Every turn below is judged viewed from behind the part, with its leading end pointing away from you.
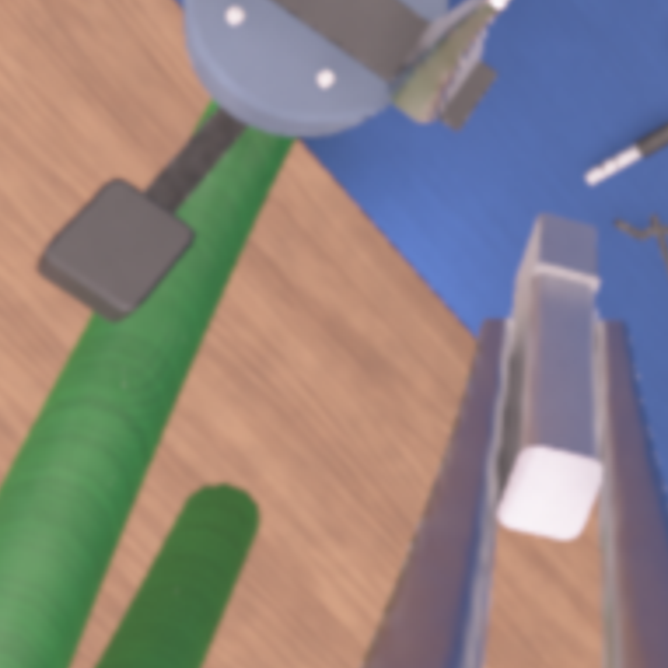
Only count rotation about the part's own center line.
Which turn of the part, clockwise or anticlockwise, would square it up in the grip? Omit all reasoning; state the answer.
anticlockwise
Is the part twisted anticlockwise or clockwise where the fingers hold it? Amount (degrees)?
16° clockwise
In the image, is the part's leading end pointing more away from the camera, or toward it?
away
